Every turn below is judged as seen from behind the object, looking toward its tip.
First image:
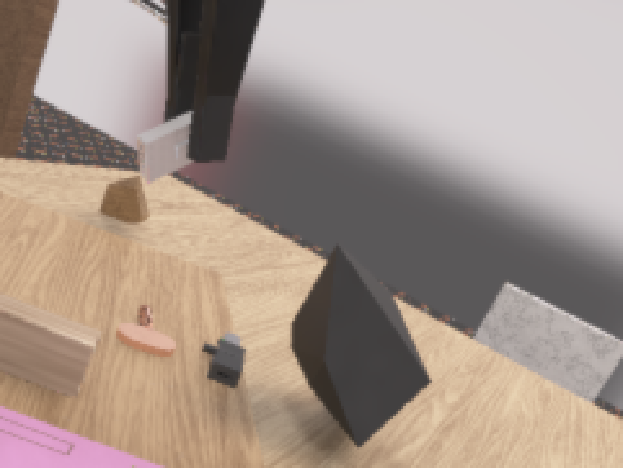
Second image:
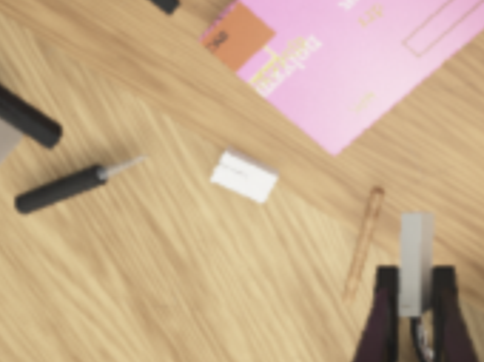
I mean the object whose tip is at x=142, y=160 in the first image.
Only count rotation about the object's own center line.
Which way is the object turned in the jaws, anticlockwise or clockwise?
anticlockwise
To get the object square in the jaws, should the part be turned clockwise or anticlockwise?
clockwise
